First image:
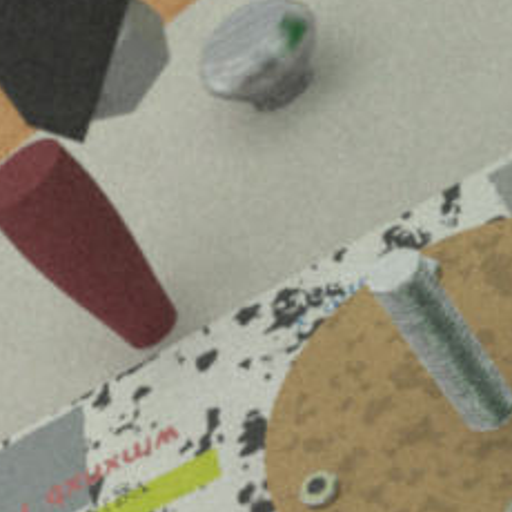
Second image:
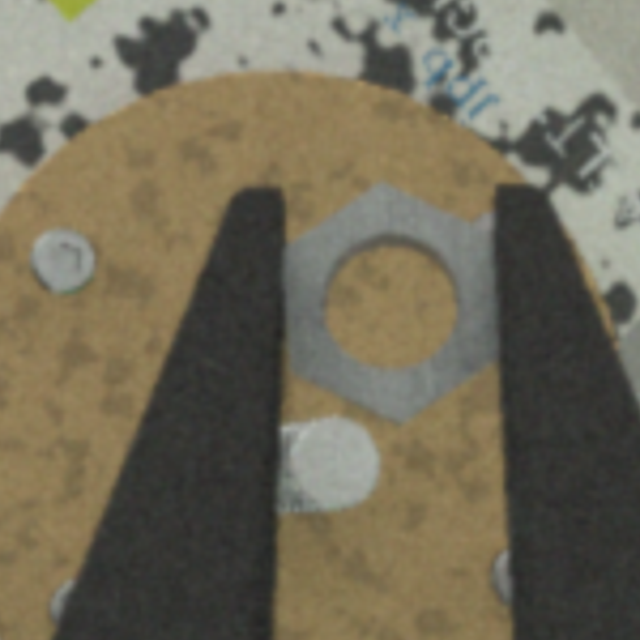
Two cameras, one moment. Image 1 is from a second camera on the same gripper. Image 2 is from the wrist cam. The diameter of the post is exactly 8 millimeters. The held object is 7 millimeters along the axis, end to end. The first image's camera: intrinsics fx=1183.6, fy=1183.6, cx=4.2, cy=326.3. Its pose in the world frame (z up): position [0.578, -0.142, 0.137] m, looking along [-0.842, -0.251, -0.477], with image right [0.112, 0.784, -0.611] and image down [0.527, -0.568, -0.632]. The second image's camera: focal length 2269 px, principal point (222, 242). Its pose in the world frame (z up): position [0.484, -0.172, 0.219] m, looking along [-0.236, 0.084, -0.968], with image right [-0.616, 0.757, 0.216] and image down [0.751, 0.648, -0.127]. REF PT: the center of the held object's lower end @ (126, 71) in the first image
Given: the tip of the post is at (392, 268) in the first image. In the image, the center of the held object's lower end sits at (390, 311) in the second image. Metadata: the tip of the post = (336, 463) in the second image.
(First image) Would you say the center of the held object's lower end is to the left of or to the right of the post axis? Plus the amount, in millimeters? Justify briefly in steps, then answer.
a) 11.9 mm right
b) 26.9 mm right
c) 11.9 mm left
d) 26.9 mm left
Leading end at (126, 71), post at (392, 268)
Gap along the axis ≈ 45.3 mm
Pushed straight on, it lands at (314, 316)
Its miss has a component of 91.6 px left
Scale that way ≈ 7.69 px/mm
Offset = 91.6 / 7.69 = 11.9 mm
=> c
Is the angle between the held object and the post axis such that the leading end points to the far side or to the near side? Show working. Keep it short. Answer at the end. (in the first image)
If it were straight, the held object would be seen about 67° from end-on
It's seen about 57° from end-on
Its back end leans 67 - 57 = 10° to the near side, so its leading end points to the far side
=> far side
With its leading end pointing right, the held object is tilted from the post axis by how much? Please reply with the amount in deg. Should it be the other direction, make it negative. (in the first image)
13
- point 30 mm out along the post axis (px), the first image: (279, 105)
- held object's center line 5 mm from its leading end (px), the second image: (390, 303)
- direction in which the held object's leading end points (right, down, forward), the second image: [0.07, 0.12, 0.99]
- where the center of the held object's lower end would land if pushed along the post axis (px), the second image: (234, 364)
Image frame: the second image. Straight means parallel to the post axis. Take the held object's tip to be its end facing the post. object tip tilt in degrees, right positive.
17
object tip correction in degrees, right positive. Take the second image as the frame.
-17
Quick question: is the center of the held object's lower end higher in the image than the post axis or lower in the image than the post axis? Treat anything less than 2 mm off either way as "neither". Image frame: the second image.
higher
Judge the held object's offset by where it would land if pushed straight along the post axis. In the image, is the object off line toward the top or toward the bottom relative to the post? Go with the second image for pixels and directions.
Toward the top
